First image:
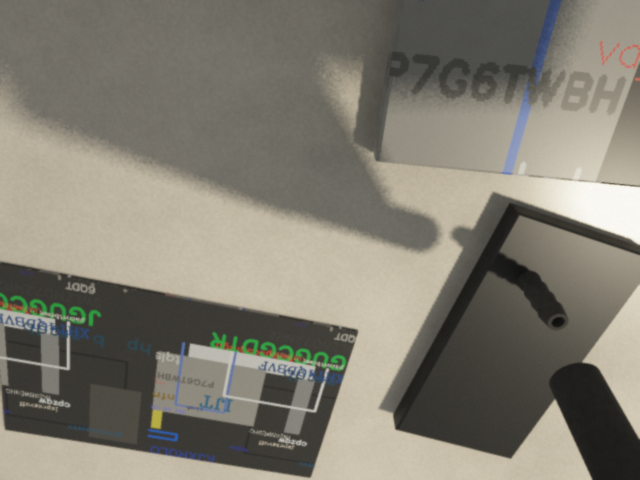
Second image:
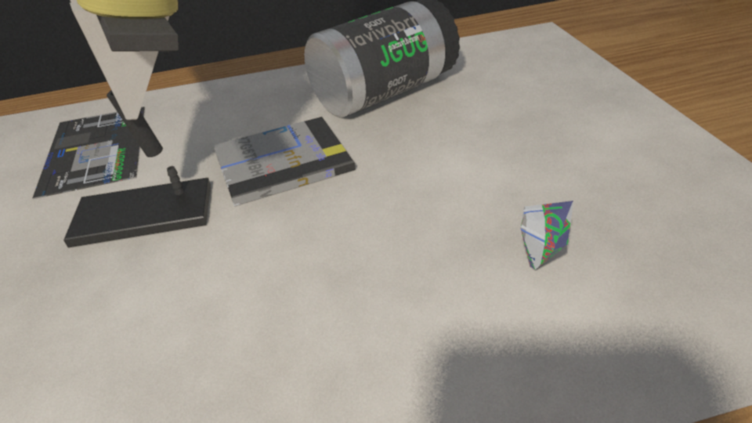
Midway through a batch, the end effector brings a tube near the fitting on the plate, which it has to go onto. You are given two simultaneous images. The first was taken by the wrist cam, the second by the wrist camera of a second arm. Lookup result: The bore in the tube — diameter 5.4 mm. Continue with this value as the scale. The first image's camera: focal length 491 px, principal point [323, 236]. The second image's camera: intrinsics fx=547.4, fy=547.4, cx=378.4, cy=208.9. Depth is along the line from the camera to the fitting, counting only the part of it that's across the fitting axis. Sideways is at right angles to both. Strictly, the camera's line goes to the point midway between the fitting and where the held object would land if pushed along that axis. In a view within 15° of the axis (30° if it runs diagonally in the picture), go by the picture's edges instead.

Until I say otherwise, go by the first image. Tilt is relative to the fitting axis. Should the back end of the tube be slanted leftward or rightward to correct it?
It should be slanted rightward.
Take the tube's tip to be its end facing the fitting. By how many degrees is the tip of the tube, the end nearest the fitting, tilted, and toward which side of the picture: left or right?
5° to the right
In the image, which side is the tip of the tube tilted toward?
Right
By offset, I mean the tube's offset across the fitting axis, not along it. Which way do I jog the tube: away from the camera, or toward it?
toward
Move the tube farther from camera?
No
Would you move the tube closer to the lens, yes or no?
Yes
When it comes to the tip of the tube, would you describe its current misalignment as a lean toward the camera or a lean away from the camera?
Toward
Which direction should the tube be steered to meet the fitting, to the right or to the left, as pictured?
It should be steered to the right.
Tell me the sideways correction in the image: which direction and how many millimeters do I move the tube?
Right, 3.2 mm
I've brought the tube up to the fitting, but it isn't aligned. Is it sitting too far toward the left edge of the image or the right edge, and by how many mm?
The left edge, 3.2 mm
